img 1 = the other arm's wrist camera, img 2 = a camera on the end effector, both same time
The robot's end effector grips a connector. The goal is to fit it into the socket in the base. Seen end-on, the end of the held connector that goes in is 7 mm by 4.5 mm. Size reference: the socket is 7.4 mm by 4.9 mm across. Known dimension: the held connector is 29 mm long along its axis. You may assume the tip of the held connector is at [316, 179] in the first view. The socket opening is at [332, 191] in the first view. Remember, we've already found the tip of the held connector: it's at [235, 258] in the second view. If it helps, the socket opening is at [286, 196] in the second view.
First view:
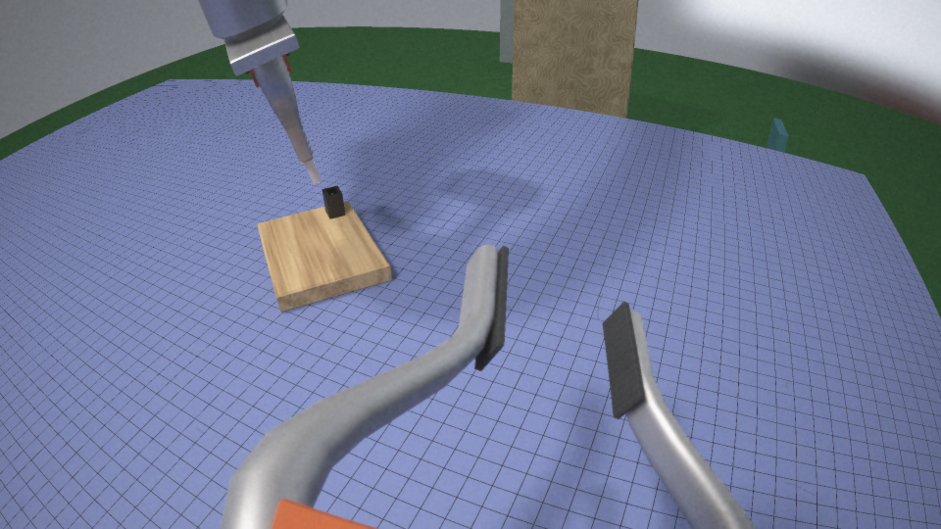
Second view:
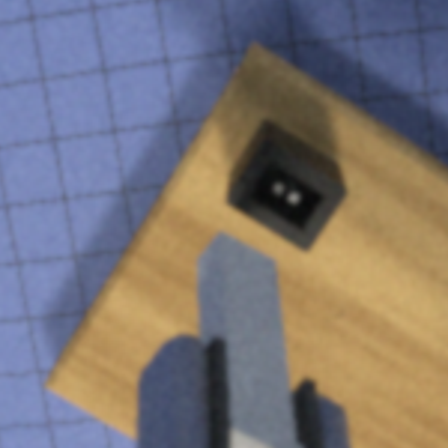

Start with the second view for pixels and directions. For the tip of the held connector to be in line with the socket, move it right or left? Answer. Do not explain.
right
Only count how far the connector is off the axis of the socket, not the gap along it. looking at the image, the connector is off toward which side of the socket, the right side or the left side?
the left side
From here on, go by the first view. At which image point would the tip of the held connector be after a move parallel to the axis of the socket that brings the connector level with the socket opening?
[318, 193]
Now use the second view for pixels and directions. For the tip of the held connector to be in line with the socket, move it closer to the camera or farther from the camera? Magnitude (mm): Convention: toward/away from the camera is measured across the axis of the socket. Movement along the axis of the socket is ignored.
4.9 mm closer
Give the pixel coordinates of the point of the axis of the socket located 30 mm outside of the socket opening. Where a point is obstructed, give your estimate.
[290, 283]
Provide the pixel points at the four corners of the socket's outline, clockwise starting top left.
[269, 160], [326, 196], [302, 231], [246, 197]
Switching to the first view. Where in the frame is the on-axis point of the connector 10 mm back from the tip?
[310, 165]
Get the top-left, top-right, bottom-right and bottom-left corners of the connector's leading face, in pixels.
[311, 177], [318, 173], [322, 181], [313, 185]
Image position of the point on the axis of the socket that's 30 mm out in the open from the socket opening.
[324, 137]
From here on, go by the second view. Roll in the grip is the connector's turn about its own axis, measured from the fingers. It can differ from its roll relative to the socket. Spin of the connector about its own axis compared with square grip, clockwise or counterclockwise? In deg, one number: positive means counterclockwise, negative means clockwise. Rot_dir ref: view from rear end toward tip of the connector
-2
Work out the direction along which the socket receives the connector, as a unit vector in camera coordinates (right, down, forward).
[0.18, -0.36, 0.91]
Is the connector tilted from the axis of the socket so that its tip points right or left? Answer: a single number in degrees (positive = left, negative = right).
+5
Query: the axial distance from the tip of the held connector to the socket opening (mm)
7.8
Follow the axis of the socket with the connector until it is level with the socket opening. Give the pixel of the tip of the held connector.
[238, 237]
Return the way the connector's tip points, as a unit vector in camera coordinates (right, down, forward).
[0.08, -0.65, 0.76]
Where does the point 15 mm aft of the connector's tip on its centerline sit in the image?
[242, 352]
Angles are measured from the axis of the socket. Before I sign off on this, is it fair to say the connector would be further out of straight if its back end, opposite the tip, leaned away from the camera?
Yes
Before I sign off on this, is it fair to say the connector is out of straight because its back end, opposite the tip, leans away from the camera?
Yes
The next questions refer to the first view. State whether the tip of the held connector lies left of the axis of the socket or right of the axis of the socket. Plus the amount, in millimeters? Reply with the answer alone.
7.1 mm left
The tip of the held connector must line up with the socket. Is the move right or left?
right
